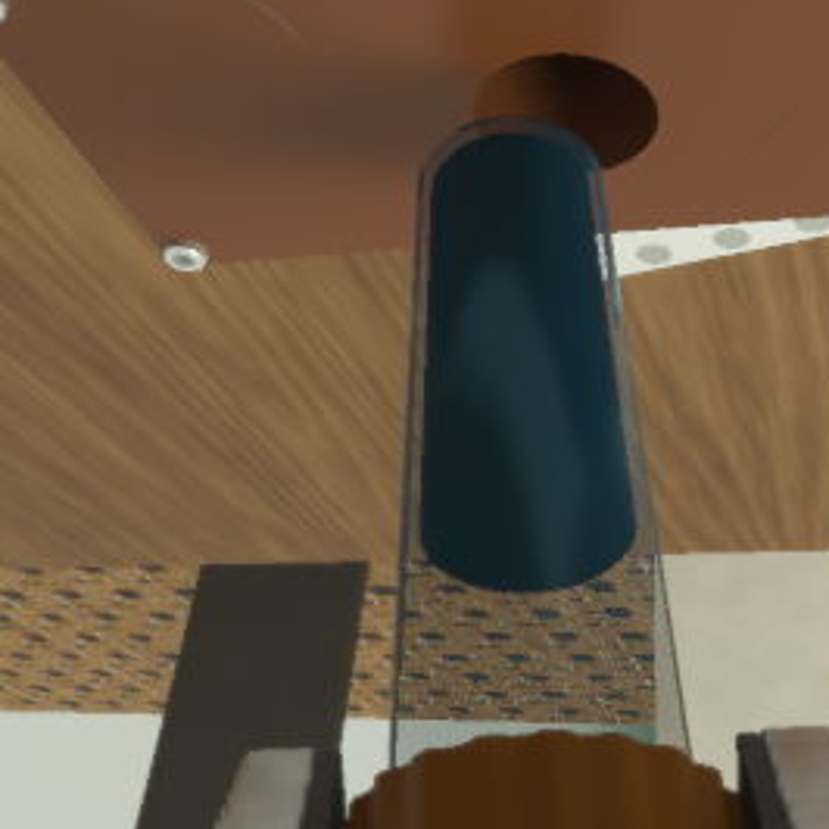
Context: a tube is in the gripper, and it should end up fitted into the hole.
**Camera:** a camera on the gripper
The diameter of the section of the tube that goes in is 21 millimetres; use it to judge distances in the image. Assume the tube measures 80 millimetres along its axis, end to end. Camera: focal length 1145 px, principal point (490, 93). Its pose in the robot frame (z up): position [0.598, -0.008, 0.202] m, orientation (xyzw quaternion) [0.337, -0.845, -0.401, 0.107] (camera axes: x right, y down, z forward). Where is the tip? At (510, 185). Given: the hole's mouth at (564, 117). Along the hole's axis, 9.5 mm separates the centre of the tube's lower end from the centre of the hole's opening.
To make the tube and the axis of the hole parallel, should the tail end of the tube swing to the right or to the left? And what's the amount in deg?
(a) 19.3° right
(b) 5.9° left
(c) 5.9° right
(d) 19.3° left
b
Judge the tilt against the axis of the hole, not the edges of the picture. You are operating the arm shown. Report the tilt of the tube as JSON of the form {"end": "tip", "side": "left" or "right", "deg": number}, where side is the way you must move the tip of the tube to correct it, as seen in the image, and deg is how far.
{"end": "tip", "side": "right", "deg": 5.9}
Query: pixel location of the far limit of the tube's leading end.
(508, 246)
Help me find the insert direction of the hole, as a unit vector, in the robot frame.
[0.00, 0.00, -1.00]
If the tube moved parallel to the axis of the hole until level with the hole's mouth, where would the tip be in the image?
(516, 120)
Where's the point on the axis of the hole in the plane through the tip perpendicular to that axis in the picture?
(560, 182)
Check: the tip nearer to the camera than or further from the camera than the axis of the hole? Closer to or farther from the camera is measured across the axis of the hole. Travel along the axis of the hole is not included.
further
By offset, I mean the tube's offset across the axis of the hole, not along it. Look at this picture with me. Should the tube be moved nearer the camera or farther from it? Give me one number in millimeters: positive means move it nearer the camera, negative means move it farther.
+1.3 mm
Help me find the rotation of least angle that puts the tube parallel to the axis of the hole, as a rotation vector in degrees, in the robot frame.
[-14, -4, 0]
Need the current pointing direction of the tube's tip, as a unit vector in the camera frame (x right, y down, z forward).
[-0.02, -0.58, 0.81]
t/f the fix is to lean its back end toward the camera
false
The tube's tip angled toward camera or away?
away
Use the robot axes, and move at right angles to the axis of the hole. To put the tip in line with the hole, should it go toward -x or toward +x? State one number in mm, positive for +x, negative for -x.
-3.5
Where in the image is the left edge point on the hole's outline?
(472, 110)
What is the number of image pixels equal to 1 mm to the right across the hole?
8.5
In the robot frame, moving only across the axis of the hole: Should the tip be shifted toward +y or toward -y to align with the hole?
-y
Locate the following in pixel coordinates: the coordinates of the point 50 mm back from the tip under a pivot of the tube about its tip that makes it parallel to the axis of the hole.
(463, 659)
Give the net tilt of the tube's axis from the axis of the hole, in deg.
14.7°
